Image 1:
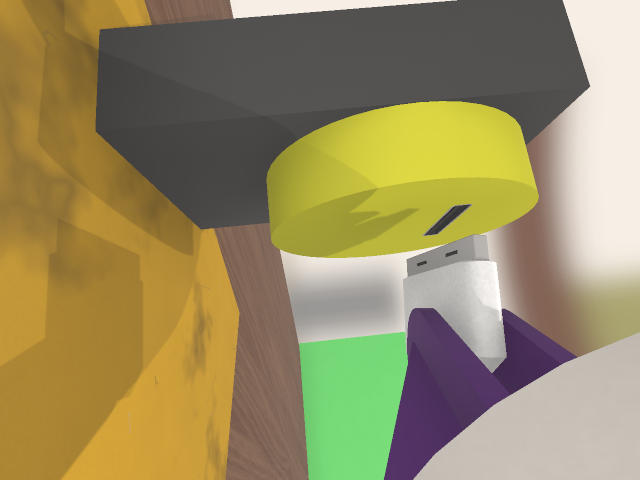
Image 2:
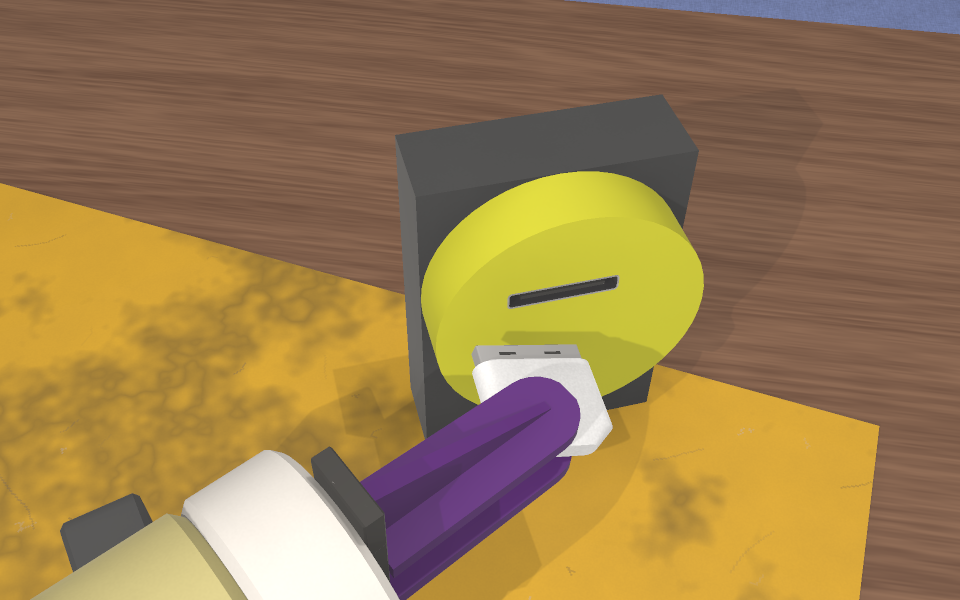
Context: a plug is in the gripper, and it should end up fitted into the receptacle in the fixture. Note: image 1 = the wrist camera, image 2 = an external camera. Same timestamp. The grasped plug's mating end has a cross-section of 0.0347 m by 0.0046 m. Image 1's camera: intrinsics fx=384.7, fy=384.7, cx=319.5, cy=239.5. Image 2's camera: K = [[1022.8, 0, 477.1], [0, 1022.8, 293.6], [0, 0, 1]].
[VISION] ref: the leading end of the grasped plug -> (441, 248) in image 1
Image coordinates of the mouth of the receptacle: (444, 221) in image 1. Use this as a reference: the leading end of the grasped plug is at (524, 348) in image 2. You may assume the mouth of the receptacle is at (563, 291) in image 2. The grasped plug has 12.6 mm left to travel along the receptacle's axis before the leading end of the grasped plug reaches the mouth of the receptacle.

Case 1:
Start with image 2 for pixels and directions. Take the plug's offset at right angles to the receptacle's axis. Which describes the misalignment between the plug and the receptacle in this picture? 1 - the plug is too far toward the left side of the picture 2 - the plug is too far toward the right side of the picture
1
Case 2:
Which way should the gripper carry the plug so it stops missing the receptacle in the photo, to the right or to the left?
It should carry it to the right.
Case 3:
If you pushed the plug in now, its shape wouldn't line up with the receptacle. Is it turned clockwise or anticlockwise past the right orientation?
It's turned clockwise past it.
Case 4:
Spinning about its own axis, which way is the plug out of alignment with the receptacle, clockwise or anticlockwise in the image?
It's out clockwise.
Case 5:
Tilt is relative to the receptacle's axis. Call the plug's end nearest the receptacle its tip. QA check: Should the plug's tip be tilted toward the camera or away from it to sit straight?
The tip should be tilted 6° away from the camera.
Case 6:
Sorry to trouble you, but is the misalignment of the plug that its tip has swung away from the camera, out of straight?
No
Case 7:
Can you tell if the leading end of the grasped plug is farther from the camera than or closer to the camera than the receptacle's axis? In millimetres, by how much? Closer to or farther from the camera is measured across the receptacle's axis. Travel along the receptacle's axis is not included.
3 mm farther
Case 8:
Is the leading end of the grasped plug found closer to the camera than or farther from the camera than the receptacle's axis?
Farther
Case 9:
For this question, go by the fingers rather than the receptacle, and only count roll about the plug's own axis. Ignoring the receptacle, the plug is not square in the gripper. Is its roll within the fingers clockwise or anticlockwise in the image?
Clockwise
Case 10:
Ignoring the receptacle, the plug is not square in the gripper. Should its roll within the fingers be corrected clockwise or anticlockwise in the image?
Anticlockwise
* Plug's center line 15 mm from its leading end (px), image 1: (445, 298)
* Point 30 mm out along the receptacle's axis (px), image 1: (460, 307)
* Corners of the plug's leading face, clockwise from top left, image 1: (405, 259), (473, 233), (487, 235), (417, 260)
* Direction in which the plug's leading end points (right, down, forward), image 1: [0.00, -0.97, 0.25]
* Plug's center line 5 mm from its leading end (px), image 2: (529, 362)
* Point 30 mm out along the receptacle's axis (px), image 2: (595, 363)
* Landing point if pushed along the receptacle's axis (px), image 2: (513, 319)
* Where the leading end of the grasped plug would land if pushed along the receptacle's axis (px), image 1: (434, 209)
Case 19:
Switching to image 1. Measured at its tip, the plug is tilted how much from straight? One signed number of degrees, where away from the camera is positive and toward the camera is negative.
+2°
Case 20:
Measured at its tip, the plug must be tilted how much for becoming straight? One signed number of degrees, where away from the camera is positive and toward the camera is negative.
-2°
